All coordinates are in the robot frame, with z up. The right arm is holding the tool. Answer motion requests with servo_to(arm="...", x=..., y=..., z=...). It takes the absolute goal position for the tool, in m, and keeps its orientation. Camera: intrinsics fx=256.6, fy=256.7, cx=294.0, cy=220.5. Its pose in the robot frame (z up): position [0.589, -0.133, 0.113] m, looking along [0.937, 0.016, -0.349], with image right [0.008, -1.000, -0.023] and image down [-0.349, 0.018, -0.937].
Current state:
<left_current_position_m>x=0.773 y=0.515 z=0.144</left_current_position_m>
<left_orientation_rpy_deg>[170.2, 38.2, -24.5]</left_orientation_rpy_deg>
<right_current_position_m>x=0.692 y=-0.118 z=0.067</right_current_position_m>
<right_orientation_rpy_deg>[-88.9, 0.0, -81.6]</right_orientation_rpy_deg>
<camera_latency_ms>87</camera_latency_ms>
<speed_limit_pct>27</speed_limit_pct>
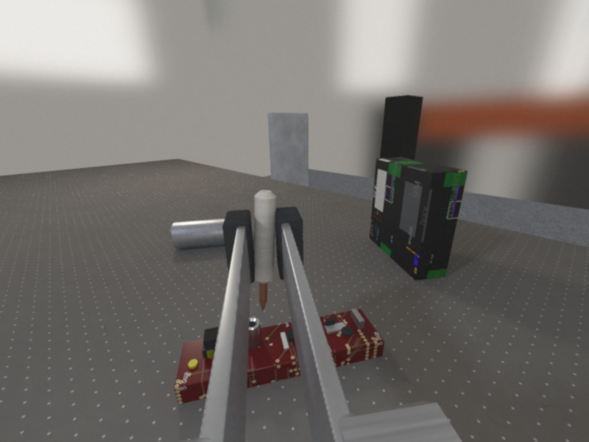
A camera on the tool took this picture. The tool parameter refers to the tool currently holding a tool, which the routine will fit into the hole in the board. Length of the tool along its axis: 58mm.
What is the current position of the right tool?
x=0.692 y=-0.118 z=0.067
